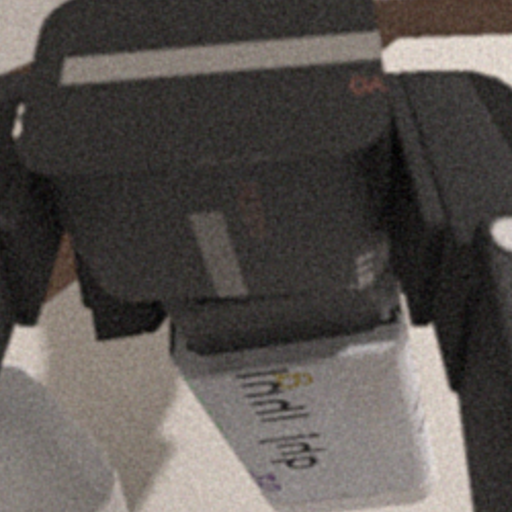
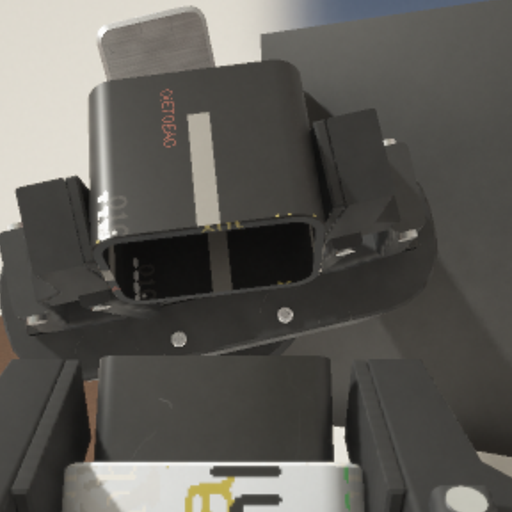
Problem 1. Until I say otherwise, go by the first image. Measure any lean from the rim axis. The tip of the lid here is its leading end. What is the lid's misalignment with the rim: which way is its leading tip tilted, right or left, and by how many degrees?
Left, 4 degrees
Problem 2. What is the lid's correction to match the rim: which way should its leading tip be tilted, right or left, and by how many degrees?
Right, 4 degrees
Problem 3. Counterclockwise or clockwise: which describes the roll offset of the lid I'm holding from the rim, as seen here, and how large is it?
Clockwise, 4°.
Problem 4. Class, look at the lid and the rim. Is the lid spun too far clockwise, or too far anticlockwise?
clockwise
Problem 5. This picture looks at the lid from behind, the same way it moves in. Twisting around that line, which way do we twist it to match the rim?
Counterclockwise.
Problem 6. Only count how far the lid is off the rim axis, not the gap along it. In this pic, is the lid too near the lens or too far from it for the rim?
Too near
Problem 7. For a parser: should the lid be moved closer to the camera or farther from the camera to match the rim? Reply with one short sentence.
It should be moved farther from the camera.
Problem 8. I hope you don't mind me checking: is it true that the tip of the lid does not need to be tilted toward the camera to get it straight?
No
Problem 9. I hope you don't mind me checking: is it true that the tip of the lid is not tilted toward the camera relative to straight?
Yes
